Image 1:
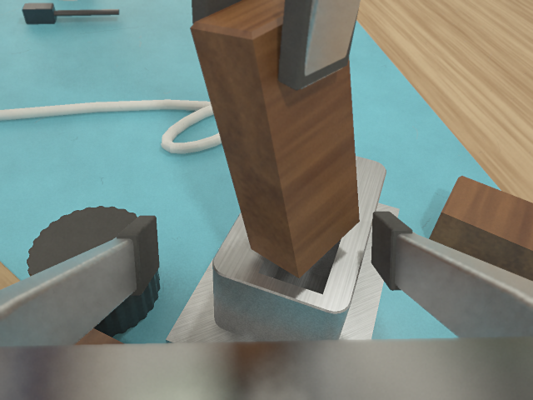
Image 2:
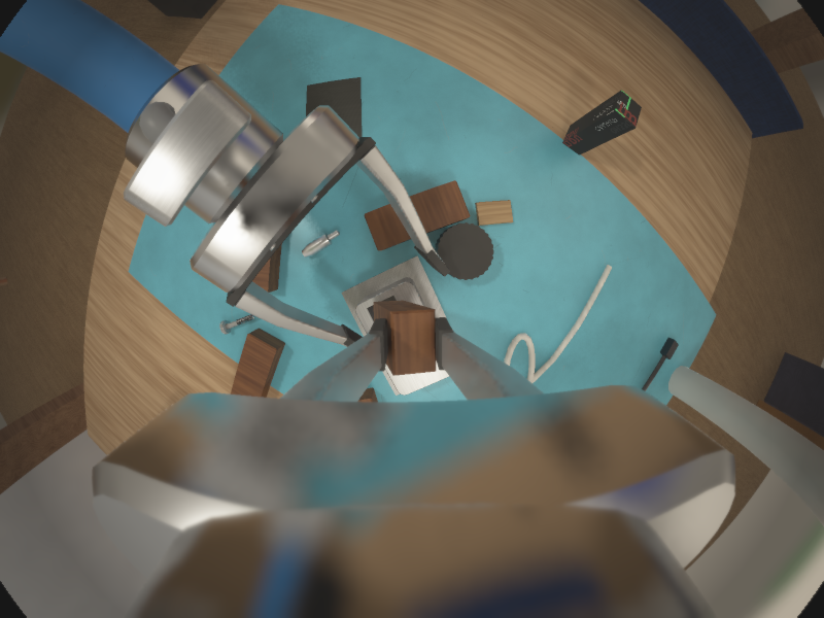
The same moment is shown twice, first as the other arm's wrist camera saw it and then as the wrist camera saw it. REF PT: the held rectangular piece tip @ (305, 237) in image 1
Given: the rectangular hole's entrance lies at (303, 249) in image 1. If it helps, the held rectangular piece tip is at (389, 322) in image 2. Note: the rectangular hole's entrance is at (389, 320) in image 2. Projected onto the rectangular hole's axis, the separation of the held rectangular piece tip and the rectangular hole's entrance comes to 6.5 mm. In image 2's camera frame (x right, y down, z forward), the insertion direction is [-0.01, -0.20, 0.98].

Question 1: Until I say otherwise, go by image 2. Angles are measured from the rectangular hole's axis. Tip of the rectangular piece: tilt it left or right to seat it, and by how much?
Right by 13.0°
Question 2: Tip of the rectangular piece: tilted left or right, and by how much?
Left by 13.0°
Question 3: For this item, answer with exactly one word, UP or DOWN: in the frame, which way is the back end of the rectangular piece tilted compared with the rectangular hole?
UP
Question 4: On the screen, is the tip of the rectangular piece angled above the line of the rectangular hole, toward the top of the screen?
No
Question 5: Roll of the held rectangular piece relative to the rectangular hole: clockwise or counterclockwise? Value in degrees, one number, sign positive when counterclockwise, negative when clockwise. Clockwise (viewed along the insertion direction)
-24.4
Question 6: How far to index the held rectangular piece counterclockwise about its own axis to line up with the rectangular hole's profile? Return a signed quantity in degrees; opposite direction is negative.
24.4
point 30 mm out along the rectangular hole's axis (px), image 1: (314, 189)
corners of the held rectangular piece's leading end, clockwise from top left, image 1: (256, 250), (311, 204), (355, 224), (299, 277)
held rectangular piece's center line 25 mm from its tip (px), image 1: (296, 182)
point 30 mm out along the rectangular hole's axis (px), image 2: (386, 330)
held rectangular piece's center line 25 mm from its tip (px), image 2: (394, 327)
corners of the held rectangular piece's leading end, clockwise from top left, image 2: (374, 303), (401, 301), (402, 341), (376, 343)
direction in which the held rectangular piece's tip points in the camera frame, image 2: [-0.23, -0.09, 0.97]
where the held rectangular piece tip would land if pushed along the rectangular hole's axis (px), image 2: (389, 320)
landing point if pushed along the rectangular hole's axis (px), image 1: (303, 249)
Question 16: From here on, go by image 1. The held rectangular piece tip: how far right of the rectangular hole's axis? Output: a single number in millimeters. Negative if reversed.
0.0
